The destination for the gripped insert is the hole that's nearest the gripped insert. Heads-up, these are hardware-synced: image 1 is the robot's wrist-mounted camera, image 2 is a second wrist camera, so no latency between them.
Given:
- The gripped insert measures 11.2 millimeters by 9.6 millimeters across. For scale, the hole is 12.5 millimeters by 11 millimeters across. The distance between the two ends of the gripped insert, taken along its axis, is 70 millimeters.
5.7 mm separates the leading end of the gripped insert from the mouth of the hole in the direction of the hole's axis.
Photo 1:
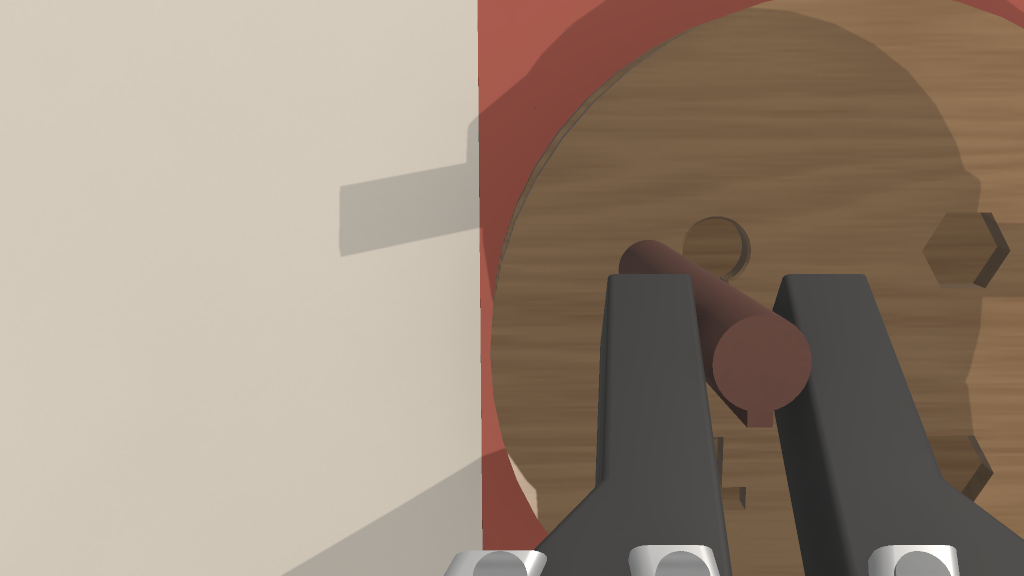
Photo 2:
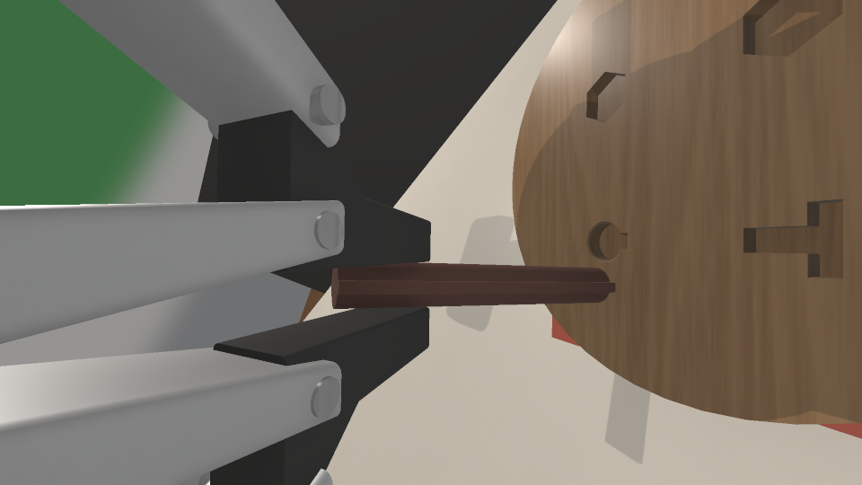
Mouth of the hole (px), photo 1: [715, 251]
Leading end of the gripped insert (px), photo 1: [648, 269]
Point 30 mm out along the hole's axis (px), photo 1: [756, 284]
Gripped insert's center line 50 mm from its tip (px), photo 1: [716, 325]
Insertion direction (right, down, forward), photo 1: [0.00, -0.19, 0.98]
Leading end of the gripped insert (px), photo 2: [595, 285]
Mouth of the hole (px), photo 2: [603, 241]
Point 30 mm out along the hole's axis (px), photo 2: [520, 239]
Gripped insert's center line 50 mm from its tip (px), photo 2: [427, 284]
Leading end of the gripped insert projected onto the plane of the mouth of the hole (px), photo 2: [609, 284]
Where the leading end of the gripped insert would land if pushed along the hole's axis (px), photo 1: [643, 263]

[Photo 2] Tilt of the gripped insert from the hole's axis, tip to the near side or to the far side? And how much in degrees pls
Near side, 2.1°

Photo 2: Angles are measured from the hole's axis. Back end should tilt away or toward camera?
toward

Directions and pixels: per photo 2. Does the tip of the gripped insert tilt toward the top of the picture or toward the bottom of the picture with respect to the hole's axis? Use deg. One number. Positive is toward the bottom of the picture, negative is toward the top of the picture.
+1.8

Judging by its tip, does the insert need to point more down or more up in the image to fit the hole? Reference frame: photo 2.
up

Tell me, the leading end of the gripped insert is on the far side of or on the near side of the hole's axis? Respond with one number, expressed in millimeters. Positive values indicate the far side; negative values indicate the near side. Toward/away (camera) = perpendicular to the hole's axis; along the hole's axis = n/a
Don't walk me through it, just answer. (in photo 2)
-1.4

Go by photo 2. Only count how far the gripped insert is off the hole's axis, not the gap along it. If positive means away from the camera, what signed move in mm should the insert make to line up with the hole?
+1.4 mm

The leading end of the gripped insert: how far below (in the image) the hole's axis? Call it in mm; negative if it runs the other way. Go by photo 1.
+2.0
